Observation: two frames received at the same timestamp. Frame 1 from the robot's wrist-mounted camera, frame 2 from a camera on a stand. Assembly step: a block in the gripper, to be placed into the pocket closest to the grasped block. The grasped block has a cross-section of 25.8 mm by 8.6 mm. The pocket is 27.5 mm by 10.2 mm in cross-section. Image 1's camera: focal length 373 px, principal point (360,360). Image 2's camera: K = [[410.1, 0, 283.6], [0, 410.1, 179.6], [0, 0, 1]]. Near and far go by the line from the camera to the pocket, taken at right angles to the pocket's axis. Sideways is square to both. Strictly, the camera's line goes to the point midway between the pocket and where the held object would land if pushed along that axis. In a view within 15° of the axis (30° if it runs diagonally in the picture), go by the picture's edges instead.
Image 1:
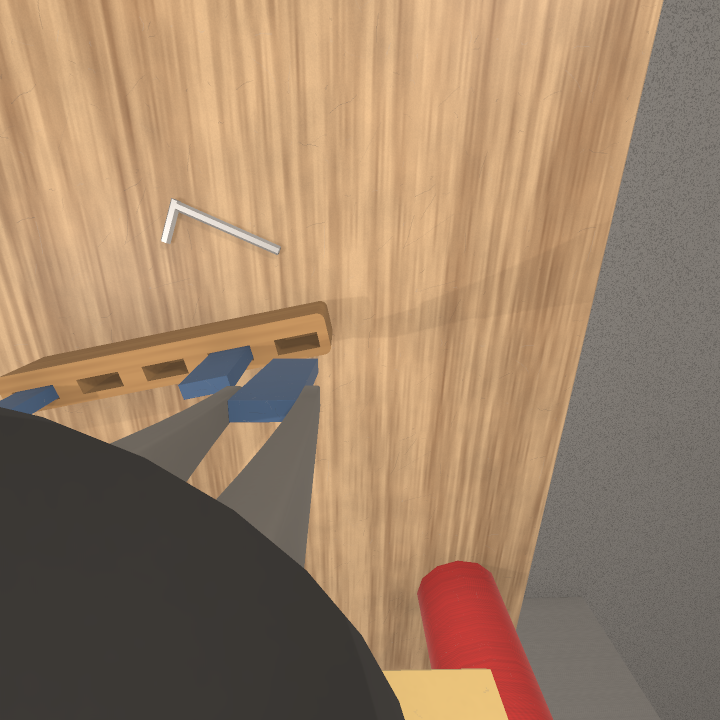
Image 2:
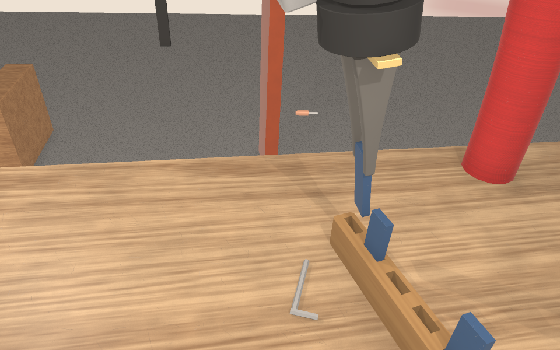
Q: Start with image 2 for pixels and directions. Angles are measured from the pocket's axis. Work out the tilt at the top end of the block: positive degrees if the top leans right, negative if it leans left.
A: -7°

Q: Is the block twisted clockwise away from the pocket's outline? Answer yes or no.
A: Yes

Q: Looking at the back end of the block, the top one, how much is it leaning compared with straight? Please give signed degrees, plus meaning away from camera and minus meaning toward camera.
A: -5°

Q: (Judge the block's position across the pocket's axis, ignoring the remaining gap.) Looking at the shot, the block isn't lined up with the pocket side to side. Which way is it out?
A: Right

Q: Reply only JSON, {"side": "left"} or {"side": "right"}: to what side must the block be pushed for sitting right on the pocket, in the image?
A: {"side": "left"}

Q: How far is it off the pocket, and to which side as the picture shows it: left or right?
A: 5 mm to the right

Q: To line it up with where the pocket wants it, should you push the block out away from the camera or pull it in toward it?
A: Pull in

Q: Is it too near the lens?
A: No

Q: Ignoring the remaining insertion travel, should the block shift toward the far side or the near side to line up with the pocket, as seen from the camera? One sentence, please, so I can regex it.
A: It should shift toward the near side.
